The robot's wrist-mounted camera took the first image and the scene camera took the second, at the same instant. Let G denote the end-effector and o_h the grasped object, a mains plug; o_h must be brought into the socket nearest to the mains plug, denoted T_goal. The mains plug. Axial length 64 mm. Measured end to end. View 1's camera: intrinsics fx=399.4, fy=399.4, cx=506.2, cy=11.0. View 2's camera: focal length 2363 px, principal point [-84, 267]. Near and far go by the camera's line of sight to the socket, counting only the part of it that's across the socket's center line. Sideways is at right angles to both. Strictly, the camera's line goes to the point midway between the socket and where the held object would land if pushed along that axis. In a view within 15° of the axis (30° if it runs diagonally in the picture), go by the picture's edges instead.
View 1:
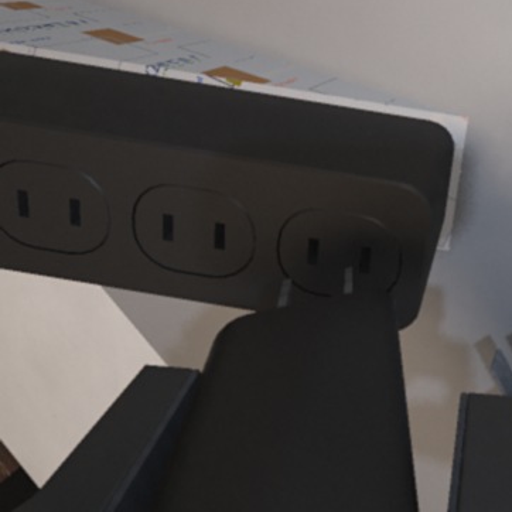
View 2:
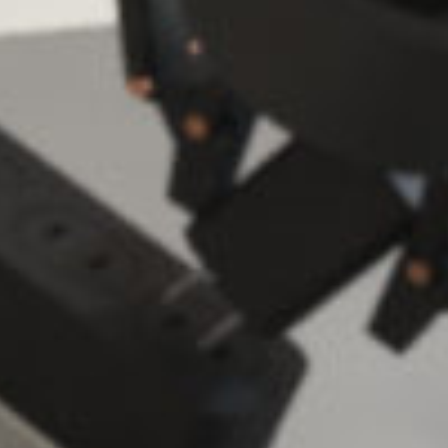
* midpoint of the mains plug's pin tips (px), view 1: [318, 284]
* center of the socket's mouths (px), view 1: [339, 256]
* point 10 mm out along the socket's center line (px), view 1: [318, 292]
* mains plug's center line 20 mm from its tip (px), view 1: [309, 366]
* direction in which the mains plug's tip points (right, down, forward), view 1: [-0.35, -0.11, 0.93]
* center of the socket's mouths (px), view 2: [198, 336]
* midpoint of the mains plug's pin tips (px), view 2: [188, 319]
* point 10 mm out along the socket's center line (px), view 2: [214, 301]
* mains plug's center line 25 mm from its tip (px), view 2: [267, 256]
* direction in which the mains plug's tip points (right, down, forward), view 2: [-0.59, 0.55, 0.59]
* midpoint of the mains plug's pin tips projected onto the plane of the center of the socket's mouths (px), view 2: [180, 336]
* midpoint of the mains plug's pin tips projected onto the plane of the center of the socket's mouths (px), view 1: [328, 268]
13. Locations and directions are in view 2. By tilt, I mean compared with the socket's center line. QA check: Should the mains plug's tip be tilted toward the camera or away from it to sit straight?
The tip should be tilted 2° toward the camera.
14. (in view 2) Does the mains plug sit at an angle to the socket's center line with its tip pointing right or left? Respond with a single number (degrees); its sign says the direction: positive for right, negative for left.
-23
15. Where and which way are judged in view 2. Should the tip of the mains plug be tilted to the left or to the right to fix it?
The tip should be tilted to the right.
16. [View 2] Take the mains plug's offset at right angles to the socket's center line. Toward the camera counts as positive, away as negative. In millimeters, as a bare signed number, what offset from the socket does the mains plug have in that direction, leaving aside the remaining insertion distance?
3
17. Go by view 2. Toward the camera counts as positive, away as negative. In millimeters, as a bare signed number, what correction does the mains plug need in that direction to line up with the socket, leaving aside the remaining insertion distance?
-3
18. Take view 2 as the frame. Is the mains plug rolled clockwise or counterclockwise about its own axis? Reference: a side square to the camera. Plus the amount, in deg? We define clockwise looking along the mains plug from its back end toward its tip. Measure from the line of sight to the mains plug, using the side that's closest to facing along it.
Hard to tell from this view: somewhere between 19° clockwise and 11° counterclockwise. I'd look again from closer, or from another side.
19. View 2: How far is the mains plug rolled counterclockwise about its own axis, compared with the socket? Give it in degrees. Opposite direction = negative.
4
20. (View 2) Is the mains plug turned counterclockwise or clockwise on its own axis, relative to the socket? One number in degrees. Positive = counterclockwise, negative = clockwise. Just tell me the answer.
4
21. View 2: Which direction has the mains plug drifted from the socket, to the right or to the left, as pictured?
It has drifted to the left.
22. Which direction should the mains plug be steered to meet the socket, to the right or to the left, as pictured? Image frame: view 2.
It should be steered to the right.
